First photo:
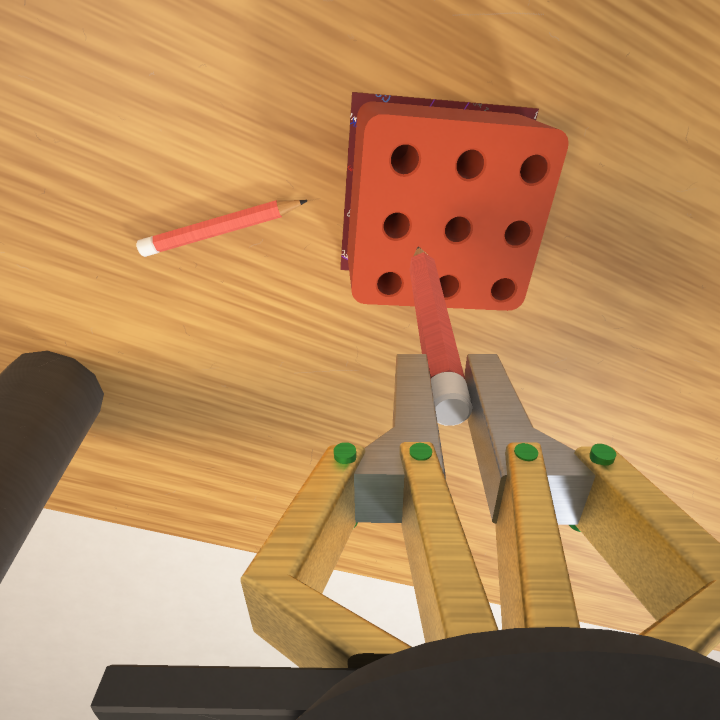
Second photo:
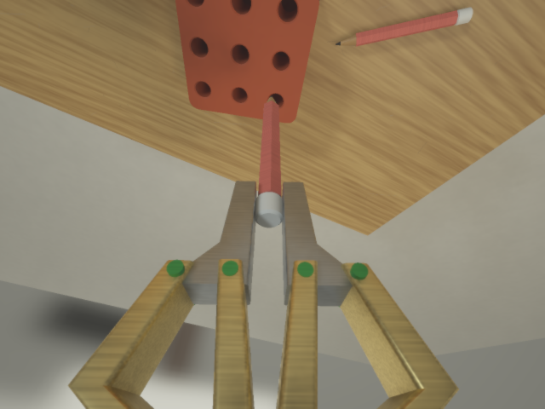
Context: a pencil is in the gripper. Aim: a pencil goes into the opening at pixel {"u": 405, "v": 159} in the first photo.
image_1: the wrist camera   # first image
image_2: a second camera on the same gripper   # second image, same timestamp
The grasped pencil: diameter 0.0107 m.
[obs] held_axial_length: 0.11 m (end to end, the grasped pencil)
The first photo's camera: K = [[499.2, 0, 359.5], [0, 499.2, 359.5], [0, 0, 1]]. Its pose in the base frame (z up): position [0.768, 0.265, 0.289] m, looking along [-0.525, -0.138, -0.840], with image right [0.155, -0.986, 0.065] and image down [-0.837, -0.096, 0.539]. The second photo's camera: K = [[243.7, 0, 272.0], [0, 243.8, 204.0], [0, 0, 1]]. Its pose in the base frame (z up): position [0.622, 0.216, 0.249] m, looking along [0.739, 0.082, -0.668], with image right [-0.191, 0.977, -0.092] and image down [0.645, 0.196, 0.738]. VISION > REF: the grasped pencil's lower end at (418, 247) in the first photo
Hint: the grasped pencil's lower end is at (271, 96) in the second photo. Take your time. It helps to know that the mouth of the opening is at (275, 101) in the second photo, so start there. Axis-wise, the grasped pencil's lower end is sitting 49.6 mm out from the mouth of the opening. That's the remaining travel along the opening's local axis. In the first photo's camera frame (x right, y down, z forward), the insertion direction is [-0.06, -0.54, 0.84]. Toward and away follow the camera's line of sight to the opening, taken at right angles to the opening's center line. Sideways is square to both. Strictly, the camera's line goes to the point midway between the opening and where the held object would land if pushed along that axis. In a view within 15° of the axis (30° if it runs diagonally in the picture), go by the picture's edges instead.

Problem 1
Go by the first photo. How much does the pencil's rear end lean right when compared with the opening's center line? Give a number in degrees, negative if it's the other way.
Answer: -5
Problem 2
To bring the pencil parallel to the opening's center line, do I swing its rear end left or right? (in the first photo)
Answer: Right
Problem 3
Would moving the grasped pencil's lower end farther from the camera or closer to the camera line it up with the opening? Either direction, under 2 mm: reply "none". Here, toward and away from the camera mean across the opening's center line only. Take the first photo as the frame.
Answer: Closer
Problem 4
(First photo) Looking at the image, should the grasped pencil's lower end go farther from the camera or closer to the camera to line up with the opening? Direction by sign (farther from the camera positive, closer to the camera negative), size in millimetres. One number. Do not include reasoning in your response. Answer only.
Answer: -22.7
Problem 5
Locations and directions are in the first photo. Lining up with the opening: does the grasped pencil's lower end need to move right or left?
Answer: Right
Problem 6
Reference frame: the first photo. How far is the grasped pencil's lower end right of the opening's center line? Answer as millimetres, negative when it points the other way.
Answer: -13.9
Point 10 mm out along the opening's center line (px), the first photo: (408, 164)
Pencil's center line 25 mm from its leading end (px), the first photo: (423, 271)
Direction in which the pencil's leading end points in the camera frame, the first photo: [0.02, -0.56, 0.83]
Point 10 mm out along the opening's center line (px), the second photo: (274, 106)
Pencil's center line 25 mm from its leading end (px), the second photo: (270, 113)
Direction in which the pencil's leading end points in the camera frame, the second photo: [0.00, -0.73, 0.69]
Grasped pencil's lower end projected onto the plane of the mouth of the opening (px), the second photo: (277, 69)
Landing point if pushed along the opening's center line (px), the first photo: (402, 214)
